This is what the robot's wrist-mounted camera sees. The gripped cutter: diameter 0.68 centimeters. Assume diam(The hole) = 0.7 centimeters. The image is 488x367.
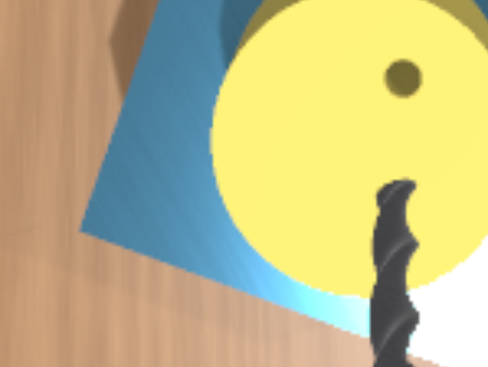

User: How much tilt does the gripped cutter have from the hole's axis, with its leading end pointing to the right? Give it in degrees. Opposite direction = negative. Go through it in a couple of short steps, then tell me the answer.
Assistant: Leading end at (396, 190)
30 mm back along its center line: (395, 305)
If it were straight, that would be at (392, 311)
The difference has a component of 2.2 px to the right
At about 7.69 px/mm, that's 2.2 / 7.69 = 0.3 mm
Its back end leans asin(0.3 / 30) = 1° that way, so its leading end points to the left
=> -1

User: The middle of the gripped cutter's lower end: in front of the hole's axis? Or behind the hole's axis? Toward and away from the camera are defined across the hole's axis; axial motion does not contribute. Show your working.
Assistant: Leading end at (396, 190), hole at (403, 78)
Gap along the axis ≈ 36.3 mm
Pushed straight in, it lands at (398, 91)
Its miss has a component of 12.9 px away from the viewer
Scale that way ≈ 5.27 px/mm
Offset = 12.9 / 5.27 = 2.4 mm
=> Behind

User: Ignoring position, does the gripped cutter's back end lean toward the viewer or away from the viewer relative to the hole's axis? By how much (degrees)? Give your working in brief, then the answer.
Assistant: If it were straight, the gripped cutter would be seen about 27° from end-on
It's seen about 26° from end-on
Its back end leans 27 - 26 = 1° toward the viewer, so its leading end points away from the viewer
=> 1° toward

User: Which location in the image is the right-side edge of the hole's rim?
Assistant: (421, 79)

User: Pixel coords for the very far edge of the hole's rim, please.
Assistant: (402, 97)

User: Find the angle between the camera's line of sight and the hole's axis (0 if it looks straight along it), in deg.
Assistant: 23

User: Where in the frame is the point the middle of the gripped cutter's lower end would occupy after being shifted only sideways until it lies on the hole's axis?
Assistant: (401, 175)
